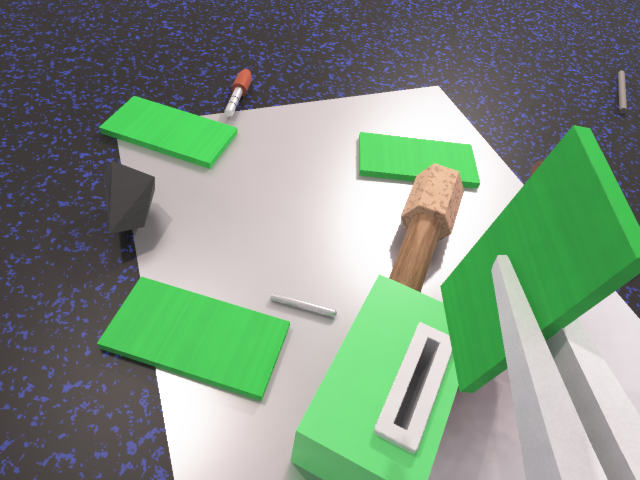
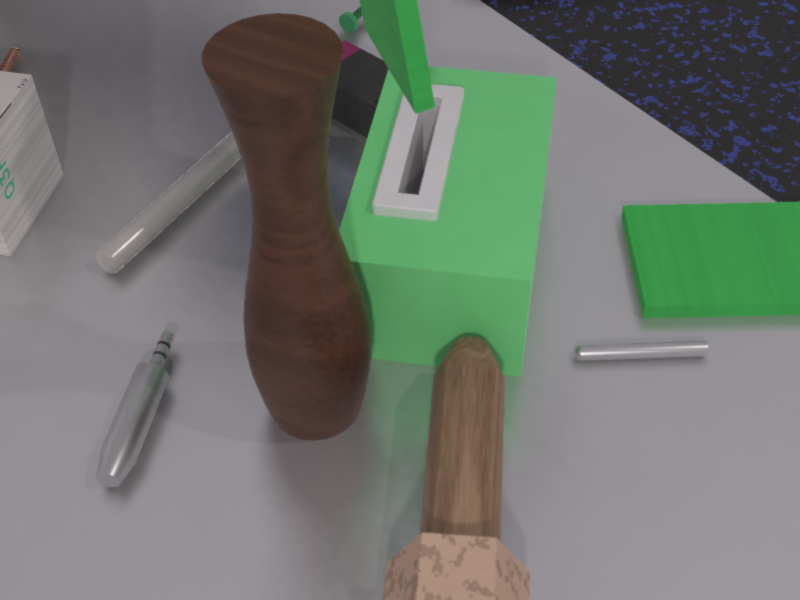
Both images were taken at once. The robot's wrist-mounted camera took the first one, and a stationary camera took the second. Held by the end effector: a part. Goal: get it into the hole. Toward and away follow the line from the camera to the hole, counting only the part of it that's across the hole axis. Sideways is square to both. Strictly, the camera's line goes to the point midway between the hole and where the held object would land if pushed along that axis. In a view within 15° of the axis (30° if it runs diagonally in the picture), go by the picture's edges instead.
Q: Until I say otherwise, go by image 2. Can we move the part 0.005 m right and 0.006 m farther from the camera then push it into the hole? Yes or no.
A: No. Tilt the part's top 8° right, pivoting on its bottom. Twist it 28° clockwise, as seen from its top. Then make that move, and push it straight in.
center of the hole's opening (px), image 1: (418, 380)
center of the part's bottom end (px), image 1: (455, 336)
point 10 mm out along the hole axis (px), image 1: (425, 369)
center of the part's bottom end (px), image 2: (398, 67)
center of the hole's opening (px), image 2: (420, 142)
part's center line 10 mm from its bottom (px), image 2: (392, 32)
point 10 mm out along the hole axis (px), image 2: (420, 111)
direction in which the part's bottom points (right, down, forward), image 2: [0.16, 0.69, 0.71]
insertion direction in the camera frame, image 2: [0.01, 0.68, 0.74]
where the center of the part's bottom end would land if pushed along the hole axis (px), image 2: (400, 156)
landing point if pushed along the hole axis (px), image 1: (433, 371)

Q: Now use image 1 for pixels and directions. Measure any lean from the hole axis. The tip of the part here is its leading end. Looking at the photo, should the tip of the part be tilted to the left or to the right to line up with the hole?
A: To the right.

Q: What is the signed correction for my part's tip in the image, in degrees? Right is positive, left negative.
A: 8°
